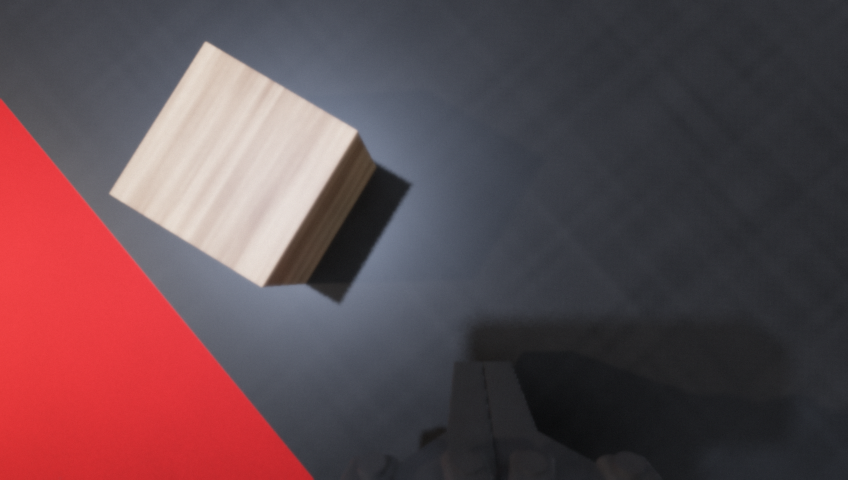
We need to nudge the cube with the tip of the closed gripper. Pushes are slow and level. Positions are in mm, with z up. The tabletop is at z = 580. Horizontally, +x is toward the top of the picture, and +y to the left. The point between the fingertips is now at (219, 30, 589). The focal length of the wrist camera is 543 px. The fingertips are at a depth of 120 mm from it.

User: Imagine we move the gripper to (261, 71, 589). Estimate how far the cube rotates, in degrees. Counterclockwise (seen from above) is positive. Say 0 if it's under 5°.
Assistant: 0

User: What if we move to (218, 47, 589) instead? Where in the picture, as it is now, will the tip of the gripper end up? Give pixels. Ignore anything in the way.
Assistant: (404, 409)
